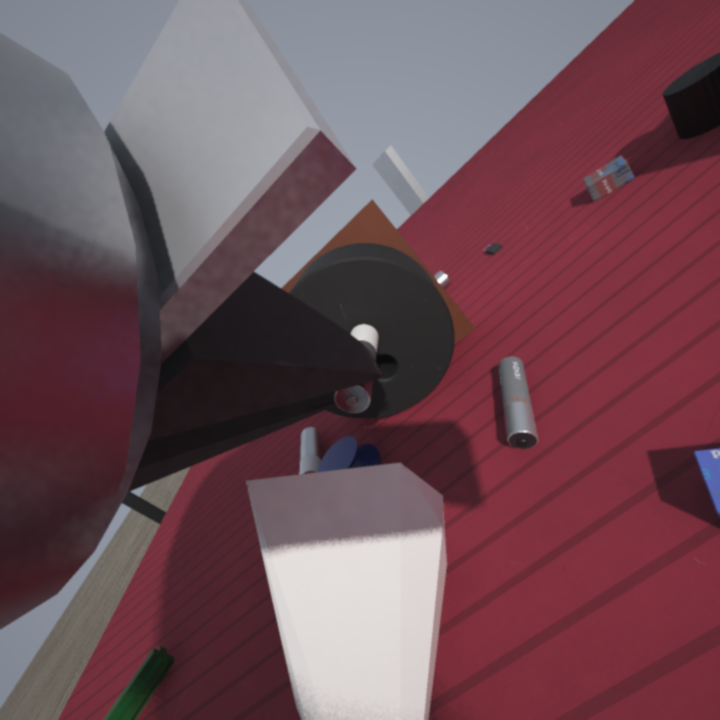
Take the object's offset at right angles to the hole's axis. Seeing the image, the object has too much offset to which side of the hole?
The left
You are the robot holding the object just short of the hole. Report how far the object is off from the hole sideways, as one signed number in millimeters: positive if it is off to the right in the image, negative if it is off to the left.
-9.3 mm
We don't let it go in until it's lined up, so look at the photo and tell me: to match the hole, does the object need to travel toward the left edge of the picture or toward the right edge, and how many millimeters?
Toward the right edge, 9.3 mm
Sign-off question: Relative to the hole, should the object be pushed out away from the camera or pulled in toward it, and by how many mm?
Out away from the camera, 20.2 mm
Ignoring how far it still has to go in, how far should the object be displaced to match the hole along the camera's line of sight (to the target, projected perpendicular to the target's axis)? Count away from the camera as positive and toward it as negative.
+20.2 mm
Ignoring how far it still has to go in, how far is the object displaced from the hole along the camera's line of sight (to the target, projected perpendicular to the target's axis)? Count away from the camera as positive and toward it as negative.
-20.2 mm
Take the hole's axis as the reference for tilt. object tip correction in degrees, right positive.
-5.1
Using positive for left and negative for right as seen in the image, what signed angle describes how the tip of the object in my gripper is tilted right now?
-5.1°
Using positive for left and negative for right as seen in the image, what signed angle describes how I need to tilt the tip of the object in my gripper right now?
5.1°
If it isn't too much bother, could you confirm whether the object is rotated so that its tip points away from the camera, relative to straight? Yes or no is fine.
No
